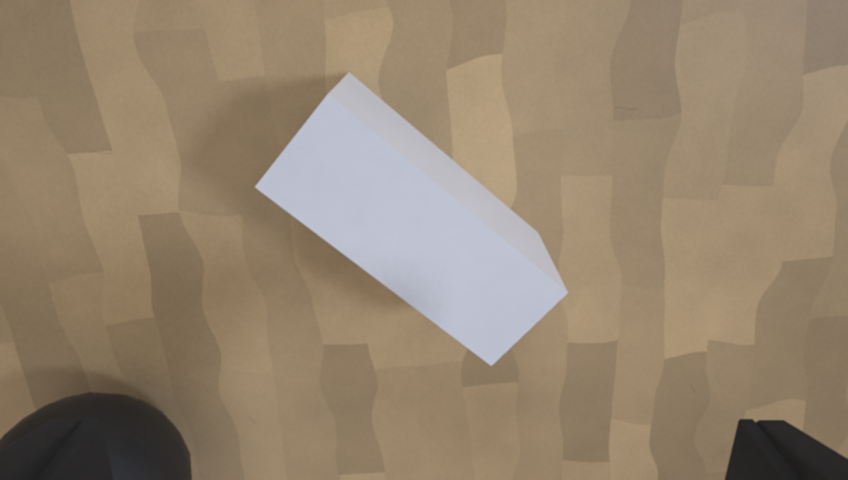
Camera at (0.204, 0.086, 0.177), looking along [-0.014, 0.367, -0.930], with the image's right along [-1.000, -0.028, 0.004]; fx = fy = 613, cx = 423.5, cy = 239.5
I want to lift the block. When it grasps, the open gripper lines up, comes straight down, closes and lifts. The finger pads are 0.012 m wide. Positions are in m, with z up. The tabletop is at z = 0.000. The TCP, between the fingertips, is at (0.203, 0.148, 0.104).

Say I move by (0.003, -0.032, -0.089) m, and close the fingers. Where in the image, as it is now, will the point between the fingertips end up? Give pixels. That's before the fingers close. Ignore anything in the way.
(413, 118)

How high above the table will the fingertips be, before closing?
0.015 m

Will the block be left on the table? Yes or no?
Yes

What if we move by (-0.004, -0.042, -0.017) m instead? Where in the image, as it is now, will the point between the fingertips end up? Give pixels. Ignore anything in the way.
(455, 146)

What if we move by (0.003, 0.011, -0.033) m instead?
(405, 382)

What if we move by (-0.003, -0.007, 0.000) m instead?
(440, 413)
